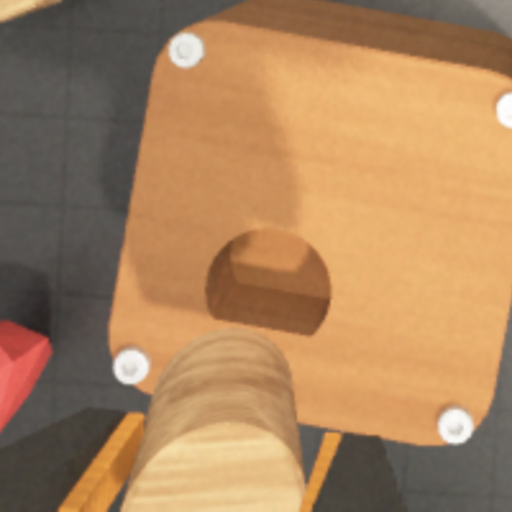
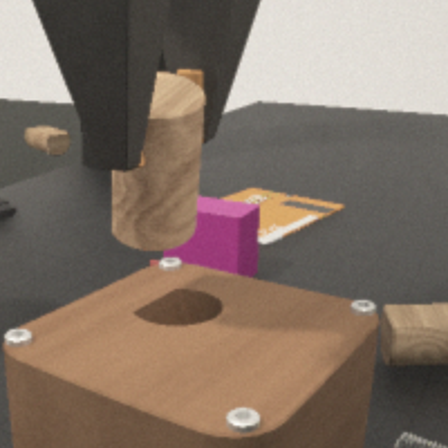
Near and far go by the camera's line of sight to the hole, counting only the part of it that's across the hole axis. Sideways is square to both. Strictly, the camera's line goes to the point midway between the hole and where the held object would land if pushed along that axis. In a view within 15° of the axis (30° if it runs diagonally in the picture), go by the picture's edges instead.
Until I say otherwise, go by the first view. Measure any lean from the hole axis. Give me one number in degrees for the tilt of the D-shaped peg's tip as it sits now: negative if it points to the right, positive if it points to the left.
+10°
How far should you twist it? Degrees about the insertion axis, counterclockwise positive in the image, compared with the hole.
-5
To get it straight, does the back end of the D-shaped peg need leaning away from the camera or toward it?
Away from the camera
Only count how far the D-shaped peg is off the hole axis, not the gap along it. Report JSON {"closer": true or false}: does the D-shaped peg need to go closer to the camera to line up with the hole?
{"closer": true}
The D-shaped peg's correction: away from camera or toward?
Toward the camera.
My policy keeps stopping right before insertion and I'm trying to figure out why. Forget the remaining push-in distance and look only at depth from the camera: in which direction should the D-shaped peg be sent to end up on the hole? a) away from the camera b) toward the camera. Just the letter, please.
b
